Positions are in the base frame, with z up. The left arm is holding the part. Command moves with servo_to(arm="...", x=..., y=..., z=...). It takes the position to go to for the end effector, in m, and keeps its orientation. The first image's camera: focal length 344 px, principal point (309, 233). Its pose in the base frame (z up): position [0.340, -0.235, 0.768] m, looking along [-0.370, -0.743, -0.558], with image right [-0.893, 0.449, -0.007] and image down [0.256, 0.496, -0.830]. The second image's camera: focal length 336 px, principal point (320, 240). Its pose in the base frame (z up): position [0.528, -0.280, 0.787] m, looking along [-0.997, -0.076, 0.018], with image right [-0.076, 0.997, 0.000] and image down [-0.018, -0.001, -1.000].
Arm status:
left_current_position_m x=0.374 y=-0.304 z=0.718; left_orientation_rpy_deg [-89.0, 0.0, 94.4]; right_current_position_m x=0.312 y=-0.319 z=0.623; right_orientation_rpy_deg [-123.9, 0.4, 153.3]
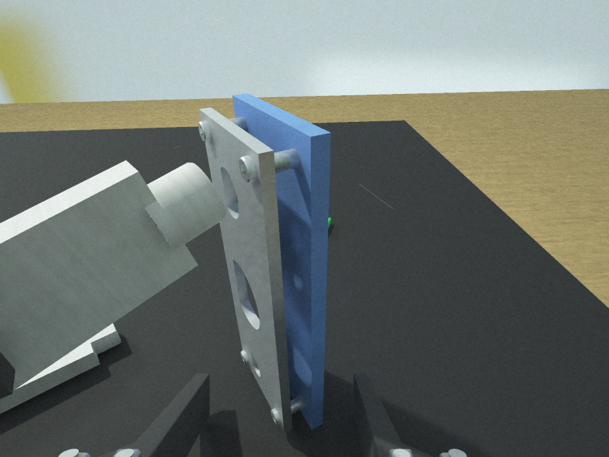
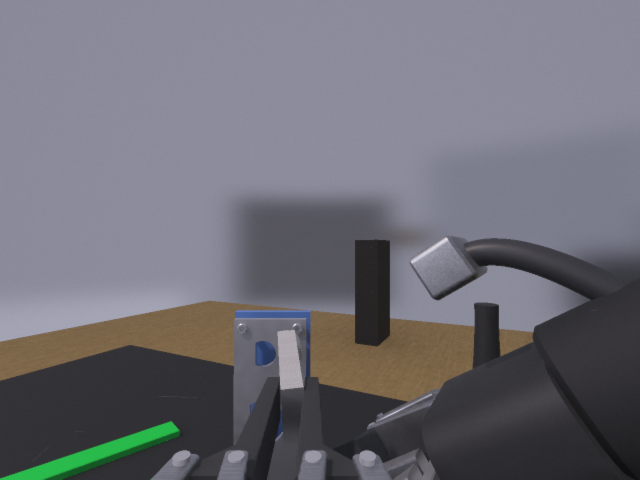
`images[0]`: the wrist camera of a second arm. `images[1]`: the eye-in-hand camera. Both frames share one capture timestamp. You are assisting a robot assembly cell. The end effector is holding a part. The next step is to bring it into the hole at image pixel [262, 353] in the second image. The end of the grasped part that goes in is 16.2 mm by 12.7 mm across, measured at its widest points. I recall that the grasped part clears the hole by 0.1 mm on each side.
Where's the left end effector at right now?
x=0.374 y=-0.304 z=0.718
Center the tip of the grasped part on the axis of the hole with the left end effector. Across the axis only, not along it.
servo_to(arm="left", x=0.375, y=-0.319, z=0.708)
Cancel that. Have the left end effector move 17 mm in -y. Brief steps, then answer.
Now at x=0.374 y=-0.304 z=0.718
Move by x=0.000 y=-0.017 z=0.000
x: 0.374 + 0.000 = 0.374
y: -0.304 - 0.017 = -0.321
z: 0.718 + 0.000 = 0.718
Answer: servo_to(arm="left", x=0.374, y=-0.321, z=0.718)
